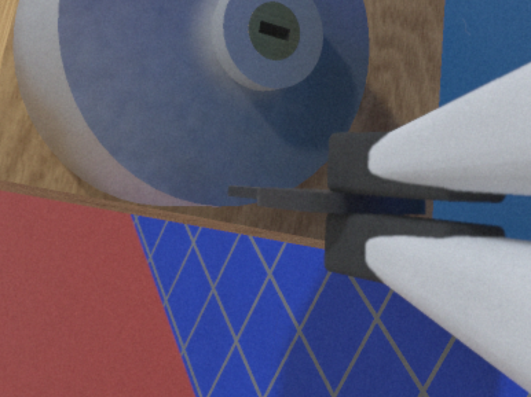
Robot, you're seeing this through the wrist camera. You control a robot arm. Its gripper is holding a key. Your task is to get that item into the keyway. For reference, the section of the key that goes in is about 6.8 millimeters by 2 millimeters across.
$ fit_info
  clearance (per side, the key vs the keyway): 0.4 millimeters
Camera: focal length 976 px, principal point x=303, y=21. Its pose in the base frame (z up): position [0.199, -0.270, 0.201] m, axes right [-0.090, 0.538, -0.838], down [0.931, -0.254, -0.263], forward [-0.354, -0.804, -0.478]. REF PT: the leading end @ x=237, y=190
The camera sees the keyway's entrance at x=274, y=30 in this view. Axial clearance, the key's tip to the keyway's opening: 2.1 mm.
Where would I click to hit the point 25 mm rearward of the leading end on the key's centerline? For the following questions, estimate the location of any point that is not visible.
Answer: x=296, y=196

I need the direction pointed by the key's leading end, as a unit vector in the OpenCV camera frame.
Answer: [-0.48, 0.11, 0.87]

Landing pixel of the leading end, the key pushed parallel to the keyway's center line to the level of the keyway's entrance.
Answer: x=232, y=190

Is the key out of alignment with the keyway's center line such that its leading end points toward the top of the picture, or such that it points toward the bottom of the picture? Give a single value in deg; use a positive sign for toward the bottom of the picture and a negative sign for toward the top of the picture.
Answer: -2

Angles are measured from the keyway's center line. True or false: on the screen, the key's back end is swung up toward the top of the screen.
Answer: False

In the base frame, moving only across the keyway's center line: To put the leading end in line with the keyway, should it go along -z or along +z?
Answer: -z

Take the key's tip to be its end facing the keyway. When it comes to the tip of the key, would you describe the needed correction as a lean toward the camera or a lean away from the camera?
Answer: Toward

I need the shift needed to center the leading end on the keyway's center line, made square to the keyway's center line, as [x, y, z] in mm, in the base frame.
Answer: [-34.7, 3.7, -3.7]

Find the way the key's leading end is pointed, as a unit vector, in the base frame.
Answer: [-0.16, -0.99, -0.04]

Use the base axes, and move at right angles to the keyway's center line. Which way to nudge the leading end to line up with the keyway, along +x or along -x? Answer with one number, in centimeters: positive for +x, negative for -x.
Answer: -3.5

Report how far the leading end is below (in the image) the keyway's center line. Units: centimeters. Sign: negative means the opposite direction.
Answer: 3.1

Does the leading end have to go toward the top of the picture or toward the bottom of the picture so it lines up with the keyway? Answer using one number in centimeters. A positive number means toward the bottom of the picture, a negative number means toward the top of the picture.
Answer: -3.1

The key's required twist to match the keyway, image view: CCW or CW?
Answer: CW

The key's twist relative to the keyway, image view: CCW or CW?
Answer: CCW

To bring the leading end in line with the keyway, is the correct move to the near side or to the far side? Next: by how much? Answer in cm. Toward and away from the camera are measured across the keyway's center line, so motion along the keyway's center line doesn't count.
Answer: 1.6 cm to the far side

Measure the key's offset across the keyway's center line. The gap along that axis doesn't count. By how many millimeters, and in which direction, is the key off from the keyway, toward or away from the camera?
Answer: 16 mm toward the camera

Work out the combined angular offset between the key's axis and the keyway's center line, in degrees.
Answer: 4
